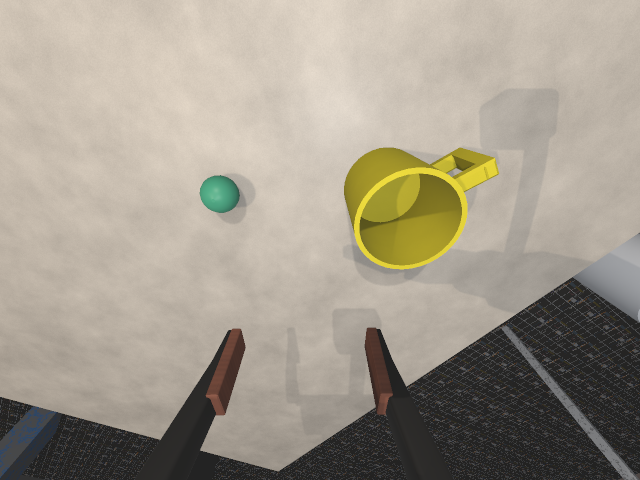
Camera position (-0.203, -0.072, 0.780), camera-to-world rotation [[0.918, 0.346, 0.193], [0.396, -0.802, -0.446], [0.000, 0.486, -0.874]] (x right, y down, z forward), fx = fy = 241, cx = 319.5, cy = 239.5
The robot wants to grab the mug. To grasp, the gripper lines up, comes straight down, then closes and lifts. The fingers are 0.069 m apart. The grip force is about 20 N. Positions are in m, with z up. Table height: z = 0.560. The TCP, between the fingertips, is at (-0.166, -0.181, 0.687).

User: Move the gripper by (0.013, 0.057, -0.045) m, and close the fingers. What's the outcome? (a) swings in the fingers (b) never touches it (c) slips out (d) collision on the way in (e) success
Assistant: b

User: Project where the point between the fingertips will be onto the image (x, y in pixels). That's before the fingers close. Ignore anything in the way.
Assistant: (361, 227)

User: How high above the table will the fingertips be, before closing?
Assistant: 0.083 m

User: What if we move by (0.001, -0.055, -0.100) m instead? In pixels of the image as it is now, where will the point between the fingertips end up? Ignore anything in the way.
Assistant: (291, 289)

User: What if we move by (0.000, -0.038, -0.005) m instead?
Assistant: (283, 367)

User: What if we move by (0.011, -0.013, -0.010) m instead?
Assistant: (313, 342)

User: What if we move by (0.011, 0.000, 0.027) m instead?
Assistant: (323, 390)

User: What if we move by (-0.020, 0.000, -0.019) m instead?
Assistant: (276, 303)

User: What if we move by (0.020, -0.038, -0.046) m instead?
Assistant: (313, 325)

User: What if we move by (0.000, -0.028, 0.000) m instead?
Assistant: (287, 365)

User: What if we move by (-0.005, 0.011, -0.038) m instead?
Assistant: (306, 278)
